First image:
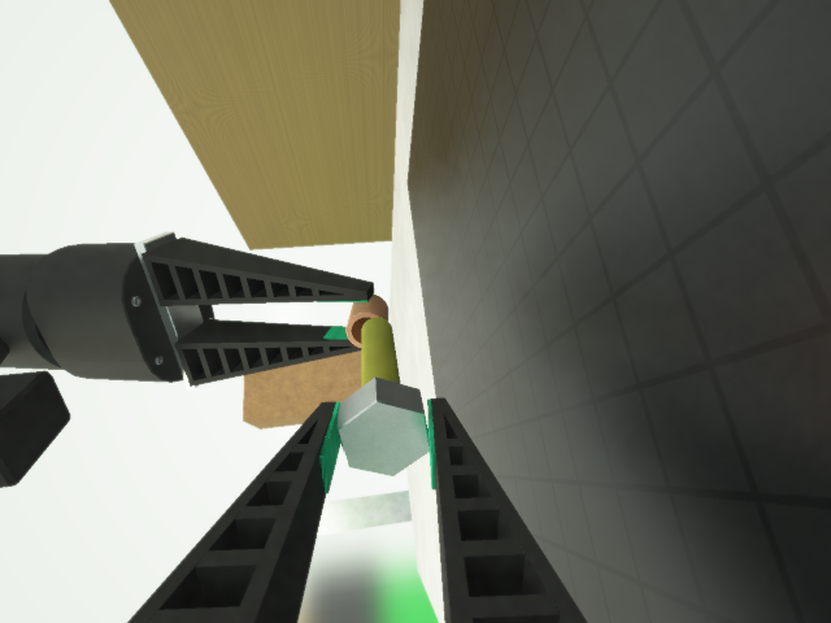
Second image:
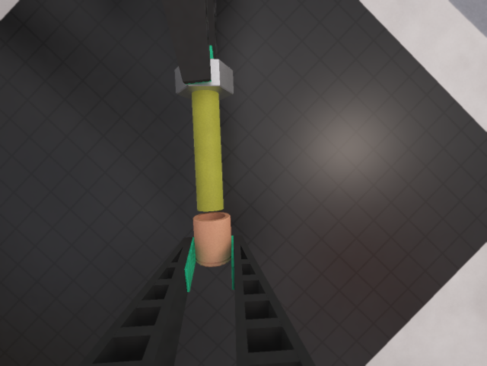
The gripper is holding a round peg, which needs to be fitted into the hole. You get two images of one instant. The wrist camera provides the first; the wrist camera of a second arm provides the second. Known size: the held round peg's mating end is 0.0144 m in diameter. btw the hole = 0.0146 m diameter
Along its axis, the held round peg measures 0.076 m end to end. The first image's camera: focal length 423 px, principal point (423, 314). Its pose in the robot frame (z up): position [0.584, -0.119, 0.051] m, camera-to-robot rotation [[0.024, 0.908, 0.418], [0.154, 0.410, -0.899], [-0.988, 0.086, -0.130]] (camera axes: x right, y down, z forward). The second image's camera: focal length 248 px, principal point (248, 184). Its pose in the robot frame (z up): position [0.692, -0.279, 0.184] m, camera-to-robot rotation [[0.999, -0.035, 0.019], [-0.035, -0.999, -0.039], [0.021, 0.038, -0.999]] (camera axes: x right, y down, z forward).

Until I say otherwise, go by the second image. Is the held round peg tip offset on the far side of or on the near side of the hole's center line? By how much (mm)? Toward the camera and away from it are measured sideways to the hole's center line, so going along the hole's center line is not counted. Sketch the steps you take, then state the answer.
The second image: tip at (210, 209), hole at (211, 216)
The first image: tip at (377, 331), hole at (366, 331)
Let g be the gap along the axis, d the offset away from the second image's camera, and s the offset to the right in the second image
s ≈ -0.5 mm
In the second image it looks 4.0 mm out along the axis: 0.97 g + 0.26 d = 4.0
In the first image it looks 4.7 mm across the axis (right is positive): 0.94 d + 0.35 s = 4.7
Solving: g = 2.7 mm, d = 5.2 mm
Final answer: far side, 5.2 mm

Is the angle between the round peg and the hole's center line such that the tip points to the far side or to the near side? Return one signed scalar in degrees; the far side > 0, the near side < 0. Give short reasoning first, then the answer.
If it were straight, the round peg would be seen about 77° from end-on
It's seen about 81° from end-on
Its back end leans 81 - 77 = 4° to the far side, so its tip points to the near side
Final answer: -4
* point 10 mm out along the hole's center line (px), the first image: (365, 341)
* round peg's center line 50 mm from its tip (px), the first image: (381, 393)
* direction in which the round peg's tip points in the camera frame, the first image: [-0.13, -0.41, 0.90]
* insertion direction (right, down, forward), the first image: [-0.05, -0.42, 0.91]
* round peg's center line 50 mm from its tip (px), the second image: (206, 117)
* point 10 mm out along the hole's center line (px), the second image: (210, 198)
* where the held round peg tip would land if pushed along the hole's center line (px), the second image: (210, 214)
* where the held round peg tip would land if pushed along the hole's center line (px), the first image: (377, 328)

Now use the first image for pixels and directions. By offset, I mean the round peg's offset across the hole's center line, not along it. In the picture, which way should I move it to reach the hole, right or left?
left

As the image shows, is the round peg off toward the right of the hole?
Yes
